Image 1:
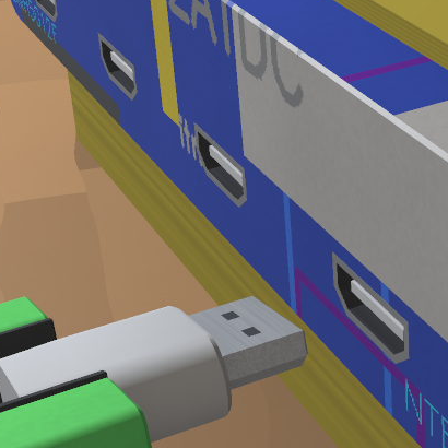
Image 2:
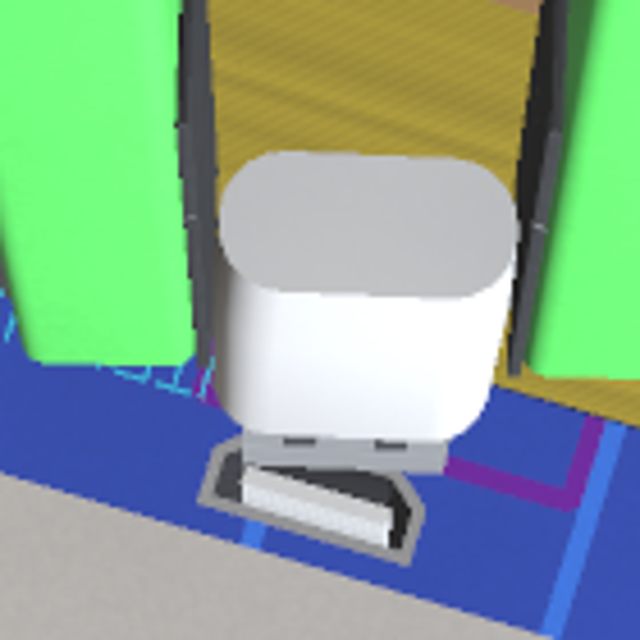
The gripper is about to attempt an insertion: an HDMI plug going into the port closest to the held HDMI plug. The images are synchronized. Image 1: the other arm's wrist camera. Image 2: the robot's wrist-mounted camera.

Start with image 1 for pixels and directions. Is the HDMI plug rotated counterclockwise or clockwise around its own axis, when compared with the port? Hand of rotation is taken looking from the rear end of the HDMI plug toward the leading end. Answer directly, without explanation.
Counterclockwise
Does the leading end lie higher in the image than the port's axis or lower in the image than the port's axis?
Higher
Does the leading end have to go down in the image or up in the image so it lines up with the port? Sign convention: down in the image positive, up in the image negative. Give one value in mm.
1.2
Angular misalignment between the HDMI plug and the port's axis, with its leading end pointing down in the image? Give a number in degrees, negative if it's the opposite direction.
1
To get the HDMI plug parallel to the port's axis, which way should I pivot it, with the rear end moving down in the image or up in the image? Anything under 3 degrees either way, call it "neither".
neither
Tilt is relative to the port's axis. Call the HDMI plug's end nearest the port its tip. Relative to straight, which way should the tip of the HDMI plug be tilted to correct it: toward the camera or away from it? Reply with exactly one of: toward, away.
away
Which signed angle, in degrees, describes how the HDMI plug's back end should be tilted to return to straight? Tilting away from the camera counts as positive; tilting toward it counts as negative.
-2°
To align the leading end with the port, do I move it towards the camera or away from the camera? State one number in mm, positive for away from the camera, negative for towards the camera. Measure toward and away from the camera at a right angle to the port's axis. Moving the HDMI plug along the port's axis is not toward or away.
-1.5
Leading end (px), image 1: (282, 331)
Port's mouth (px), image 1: (369, 312)
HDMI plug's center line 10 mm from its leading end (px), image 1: (191, 360)
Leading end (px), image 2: (343, 438)
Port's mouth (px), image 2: (316, 490)
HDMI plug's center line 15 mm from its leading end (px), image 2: (355, 332)
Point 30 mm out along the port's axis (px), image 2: (319, 275)
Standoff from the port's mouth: 9.5 mm
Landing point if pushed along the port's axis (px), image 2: (341, 498)
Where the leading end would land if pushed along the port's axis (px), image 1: (361, 304)
